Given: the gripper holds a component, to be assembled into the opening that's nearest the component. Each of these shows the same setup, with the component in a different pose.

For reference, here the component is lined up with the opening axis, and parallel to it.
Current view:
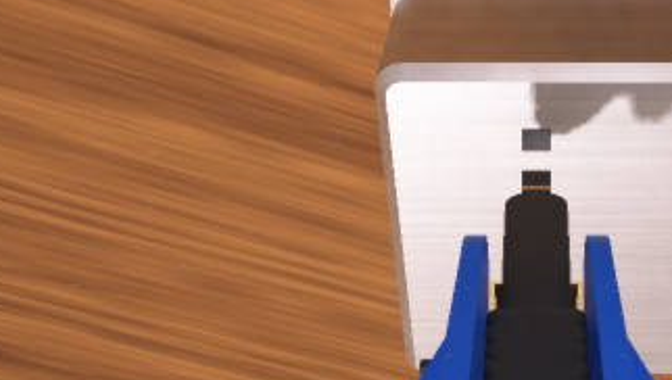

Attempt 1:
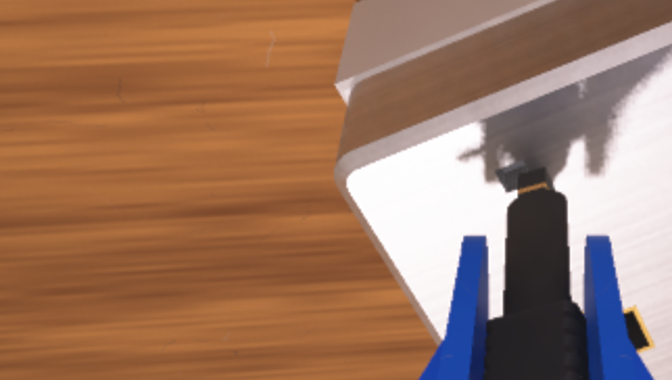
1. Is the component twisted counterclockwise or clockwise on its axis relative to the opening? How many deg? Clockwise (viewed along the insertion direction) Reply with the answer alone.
1 degree clockwise
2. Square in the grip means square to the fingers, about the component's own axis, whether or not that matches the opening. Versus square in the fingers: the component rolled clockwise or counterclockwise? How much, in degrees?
21 degrees counterclockwise
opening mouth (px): (514, 176)
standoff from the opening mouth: 0.5 mm

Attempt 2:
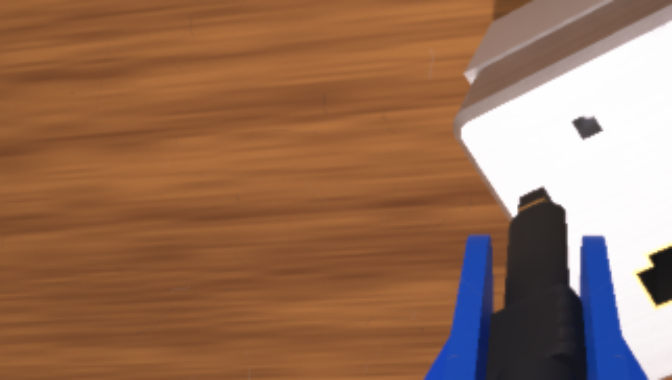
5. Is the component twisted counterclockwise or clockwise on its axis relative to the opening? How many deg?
2 degrees clockwise
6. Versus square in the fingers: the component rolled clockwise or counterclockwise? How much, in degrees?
29 degrees counterclockwise
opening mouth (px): (587, 126)
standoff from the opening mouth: 29.2 mm
